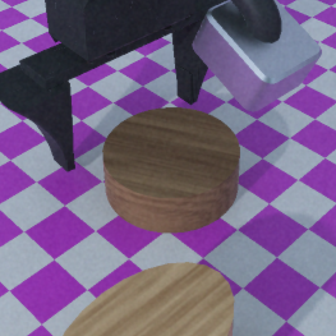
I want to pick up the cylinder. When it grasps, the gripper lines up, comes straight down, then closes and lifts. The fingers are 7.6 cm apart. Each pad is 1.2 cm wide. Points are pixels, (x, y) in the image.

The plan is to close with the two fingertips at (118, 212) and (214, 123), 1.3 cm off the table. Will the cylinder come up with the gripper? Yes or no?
Yes
